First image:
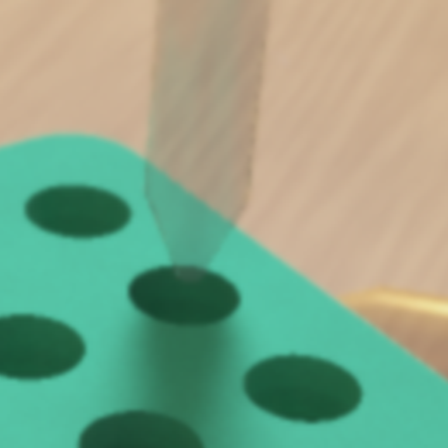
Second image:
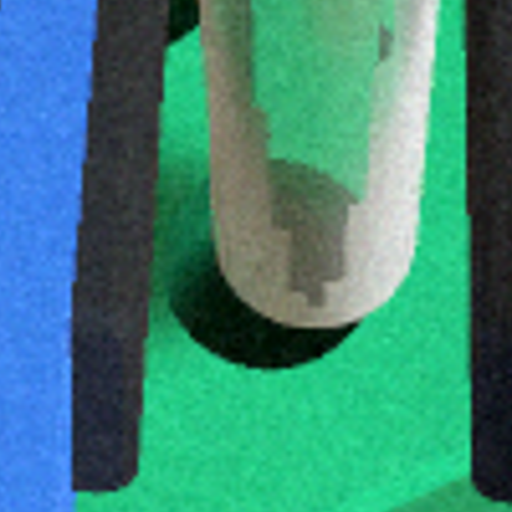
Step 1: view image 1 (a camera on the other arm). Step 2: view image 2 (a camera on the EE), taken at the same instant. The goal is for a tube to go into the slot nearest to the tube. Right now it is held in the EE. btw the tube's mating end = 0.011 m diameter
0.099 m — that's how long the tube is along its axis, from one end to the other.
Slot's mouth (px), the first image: (184, 294)
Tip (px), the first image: (189, 274)
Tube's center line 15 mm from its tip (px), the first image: (200, 147)
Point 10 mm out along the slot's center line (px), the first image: (192, 211)
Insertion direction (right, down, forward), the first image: [-0.08, 0.76, 0.64]
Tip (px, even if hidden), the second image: (314, 275)
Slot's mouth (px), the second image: (269, 263)
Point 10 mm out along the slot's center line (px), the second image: (269, 215)
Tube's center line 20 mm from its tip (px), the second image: (315, 175)
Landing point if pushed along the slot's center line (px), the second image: (314, 280)
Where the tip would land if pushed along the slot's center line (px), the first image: (188, 281)

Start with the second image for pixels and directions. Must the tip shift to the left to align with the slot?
Yes

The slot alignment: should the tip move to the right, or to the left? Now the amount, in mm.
2.5 mm left

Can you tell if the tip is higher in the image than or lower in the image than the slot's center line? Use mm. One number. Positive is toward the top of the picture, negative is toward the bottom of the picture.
-1.0
